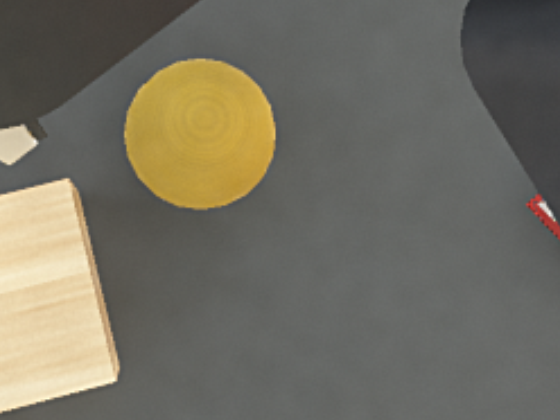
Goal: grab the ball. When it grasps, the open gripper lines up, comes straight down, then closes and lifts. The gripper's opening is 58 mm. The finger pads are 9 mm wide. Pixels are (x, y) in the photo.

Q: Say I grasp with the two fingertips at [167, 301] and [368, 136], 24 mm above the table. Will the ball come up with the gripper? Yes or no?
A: No
